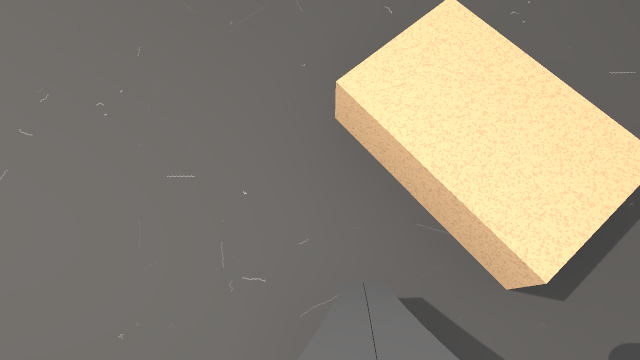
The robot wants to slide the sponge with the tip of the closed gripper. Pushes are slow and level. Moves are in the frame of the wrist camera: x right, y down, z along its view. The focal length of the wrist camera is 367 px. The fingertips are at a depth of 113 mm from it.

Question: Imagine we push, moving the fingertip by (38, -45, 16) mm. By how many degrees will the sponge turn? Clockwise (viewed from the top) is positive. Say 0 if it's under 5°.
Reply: 0
